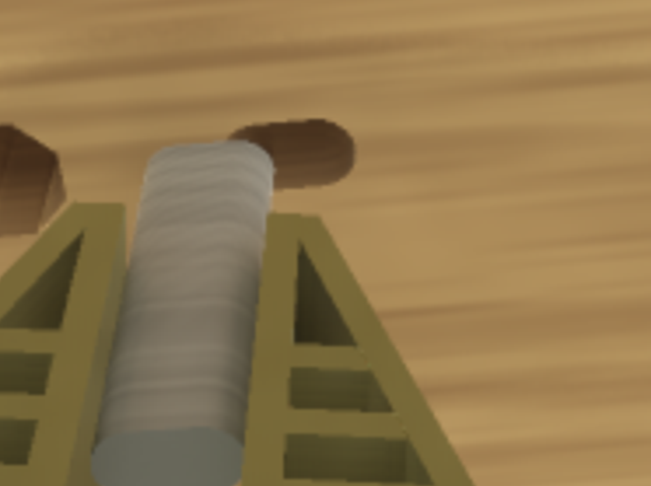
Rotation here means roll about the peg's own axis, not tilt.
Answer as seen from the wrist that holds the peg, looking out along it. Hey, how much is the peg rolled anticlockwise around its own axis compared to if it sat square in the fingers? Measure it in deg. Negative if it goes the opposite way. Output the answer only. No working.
9
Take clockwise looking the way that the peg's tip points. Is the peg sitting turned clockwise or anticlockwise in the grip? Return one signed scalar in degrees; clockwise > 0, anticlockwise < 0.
-9
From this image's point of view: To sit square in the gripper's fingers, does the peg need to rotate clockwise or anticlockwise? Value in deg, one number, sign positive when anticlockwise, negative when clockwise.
-9
